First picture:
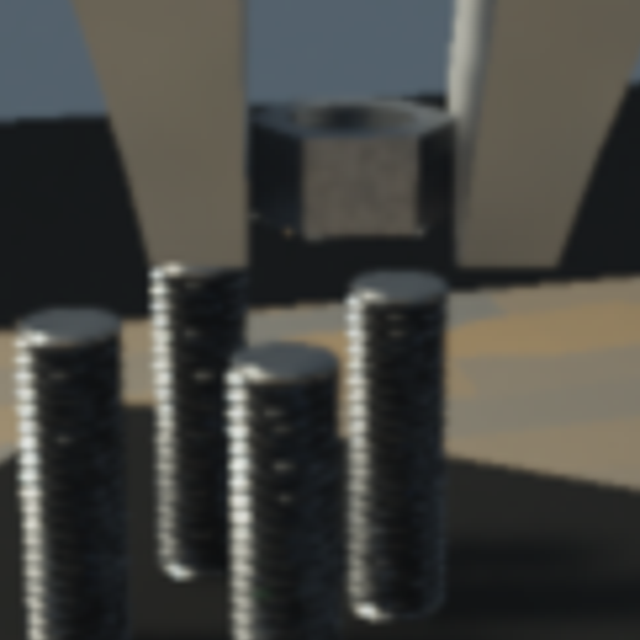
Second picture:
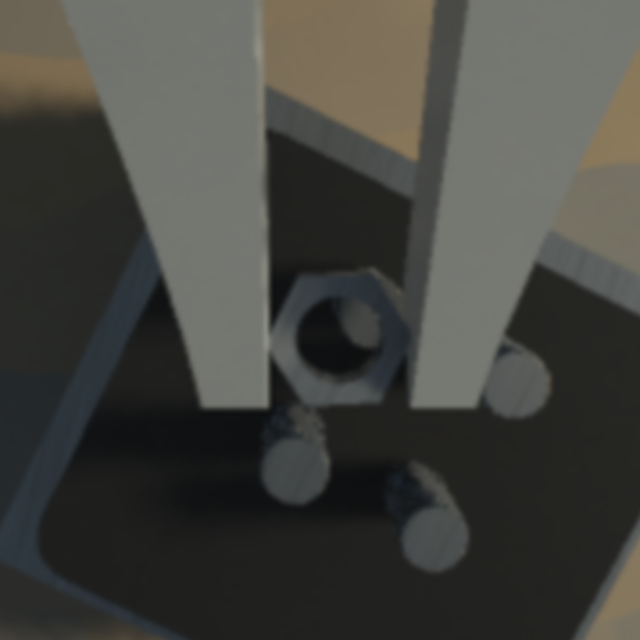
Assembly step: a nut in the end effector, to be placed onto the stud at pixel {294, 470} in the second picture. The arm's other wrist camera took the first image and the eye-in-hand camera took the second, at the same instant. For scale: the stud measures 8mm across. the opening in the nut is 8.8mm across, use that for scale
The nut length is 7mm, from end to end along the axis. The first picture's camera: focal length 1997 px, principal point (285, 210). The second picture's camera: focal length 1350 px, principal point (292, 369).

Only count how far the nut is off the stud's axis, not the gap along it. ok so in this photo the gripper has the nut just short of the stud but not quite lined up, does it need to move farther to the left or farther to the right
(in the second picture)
farther to the left

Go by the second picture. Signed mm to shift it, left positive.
4.3 mm

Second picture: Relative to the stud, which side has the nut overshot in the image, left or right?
Right

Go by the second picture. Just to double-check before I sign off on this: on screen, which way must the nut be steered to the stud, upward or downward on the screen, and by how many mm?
Downward, 16.6 mm

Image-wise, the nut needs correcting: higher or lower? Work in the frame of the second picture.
Lower

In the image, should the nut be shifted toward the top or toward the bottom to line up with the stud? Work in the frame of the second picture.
Toward the bottom
